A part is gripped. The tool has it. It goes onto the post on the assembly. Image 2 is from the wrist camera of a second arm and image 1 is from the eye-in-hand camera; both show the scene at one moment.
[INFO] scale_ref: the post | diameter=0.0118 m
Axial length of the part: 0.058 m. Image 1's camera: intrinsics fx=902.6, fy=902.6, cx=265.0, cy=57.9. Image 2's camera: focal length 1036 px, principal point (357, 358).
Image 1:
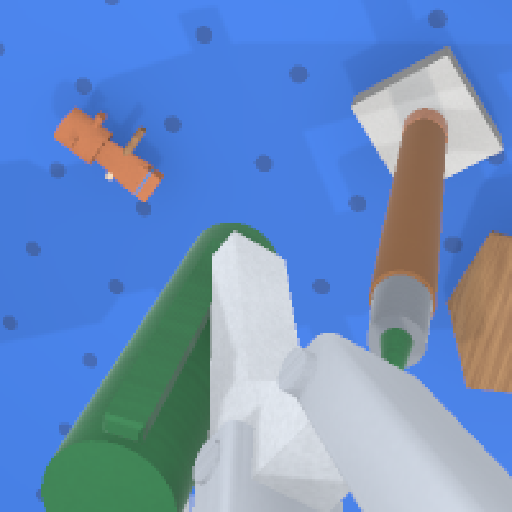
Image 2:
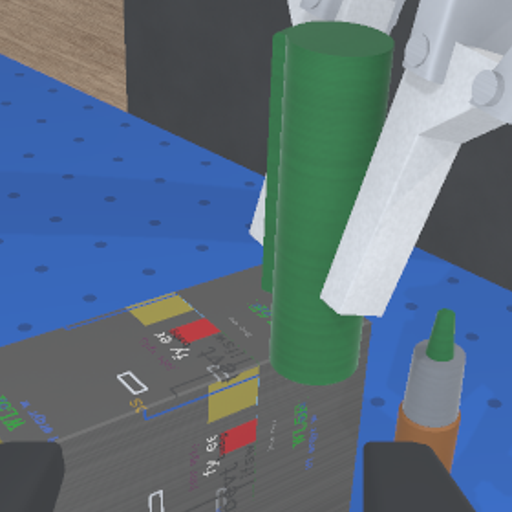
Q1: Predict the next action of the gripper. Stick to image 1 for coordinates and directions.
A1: Move the part 30.9 mm to the right and 10.0 mm away from the viewer. Then slide it straight on.
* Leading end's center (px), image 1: (235, 264)
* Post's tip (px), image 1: (392, 372)
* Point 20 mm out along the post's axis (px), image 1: (382, 448)
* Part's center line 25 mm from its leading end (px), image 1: (193, 343)
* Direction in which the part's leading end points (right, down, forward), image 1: [0.21, -0.24, 0.95]
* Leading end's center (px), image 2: (313, 359)
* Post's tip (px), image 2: (446, 313)
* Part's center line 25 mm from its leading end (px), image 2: (324, 236)
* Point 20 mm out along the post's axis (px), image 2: (461, 222)
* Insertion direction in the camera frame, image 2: [-0.09, 0.82, 0.57]
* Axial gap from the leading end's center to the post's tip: 0.6 mm
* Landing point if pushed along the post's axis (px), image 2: (313, 362)
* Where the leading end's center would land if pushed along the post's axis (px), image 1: (236, 263)
